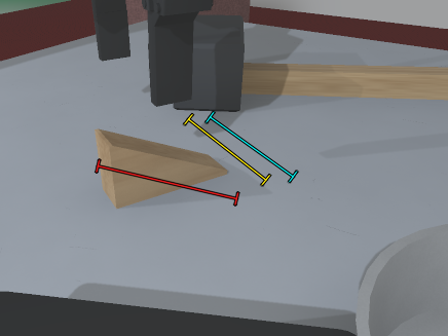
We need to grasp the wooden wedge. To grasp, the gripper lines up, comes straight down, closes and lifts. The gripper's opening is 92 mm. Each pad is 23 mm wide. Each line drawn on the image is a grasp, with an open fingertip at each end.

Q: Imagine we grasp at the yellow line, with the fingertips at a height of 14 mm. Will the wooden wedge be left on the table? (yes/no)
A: yes
